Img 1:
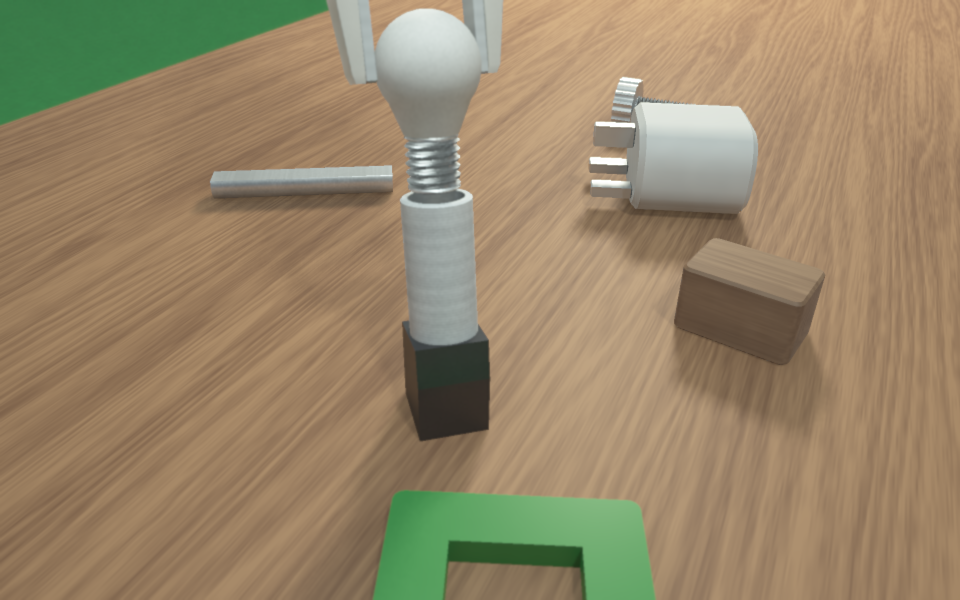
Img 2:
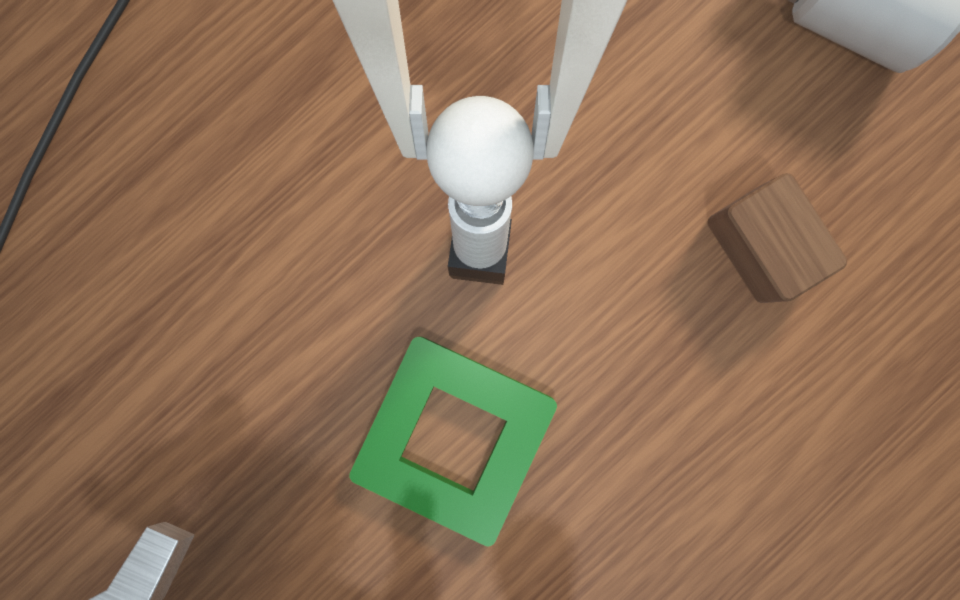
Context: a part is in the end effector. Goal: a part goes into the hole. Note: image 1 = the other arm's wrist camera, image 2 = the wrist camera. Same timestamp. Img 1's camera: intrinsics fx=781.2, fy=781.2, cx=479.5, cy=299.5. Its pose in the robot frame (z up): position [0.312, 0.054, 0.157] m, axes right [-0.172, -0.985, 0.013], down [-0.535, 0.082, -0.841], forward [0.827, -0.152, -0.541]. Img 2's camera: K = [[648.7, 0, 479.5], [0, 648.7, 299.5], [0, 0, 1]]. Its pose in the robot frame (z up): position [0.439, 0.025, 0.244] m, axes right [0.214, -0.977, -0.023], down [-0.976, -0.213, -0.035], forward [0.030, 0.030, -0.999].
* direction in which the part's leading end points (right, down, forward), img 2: [0.00, 0.20, 0.98]
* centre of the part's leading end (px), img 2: [480, 196]
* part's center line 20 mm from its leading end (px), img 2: [480, 163]
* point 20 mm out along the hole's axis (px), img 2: [480, 169]
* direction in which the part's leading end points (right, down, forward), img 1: [0.03, 0.92, 0.40]
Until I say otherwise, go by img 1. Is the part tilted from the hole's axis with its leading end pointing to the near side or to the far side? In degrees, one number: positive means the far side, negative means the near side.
1
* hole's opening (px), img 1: [436, 196]
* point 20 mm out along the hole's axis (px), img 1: [430, 103]
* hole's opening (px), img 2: [480, 202]
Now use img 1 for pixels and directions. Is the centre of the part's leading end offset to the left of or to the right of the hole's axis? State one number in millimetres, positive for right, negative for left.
-0.3
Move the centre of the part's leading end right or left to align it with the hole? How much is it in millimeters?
0.3 mm right
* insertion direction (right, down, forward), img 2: [0.00, 0.22, 0.98]
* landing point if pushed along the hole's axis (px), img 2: [480, 199]
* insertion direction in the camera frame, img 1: [0.04, 0.92, 0.38]
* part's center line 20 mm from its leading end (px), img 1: [429, 94]
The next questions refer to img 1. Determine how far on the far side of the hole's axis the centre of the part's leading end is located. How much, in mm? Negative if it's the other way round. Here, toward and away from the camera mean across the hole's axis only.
0.9
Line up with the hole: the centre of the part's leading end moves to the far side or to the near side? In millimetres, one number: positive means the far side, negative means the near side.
-0.9
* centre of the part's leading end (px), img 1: [434, 187]
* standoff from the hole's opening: 1.7 mm
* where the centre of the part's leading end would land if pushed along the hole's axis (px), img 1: [434, 195]
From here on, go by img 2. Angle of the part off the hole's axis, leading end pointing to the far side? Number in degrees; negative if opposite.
1
